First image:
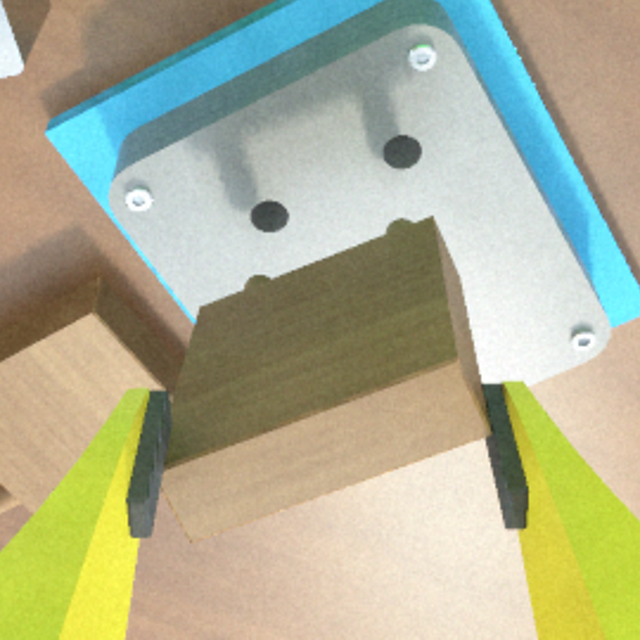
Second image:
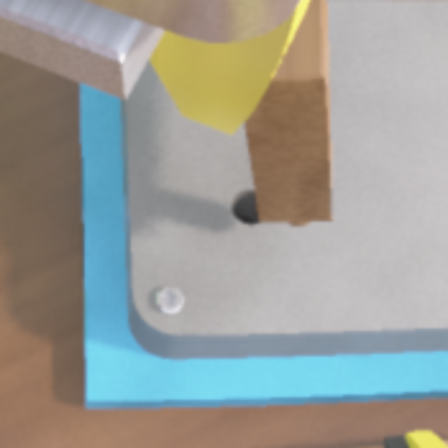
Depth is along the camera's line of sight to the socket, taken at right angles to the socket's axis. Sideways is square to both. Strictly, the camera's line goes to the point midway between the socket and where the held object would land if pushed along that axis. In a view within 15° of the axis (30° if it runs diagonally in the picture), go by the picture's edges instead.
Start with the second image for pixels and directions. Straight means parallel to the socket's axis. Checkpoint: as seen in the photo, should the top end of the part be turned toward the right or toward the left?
right
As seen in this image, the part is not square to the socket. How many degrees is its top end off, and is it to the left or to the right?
12 degrees, to the left
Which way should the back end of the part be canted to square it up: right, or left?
It should be canted right.
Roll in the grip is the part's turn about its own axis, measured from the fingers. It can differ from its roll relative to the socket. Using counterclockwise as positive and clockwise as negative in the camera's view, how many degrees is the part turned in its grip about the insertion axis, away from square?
+23°
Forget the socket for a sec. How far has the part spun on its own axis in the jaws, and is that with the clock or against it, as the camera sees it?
23 degrees against the clock
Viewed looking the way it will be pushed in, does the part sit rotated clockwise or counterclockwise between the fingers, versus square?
counterclockwise
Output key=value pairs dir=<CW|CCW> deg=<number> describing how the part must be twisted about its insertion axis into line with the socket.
dir=CCW deg=5
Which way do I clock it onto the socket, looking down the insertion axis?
Counterclockwise
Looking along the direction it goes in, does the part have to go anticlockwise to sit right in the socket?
Yes
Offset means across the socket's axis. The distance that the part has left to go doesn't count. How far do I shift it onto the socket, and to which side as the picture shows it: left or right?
8.3 mm to the left
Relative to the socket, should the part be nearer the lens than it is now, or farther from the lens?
Farther
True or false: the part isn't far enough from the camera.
True
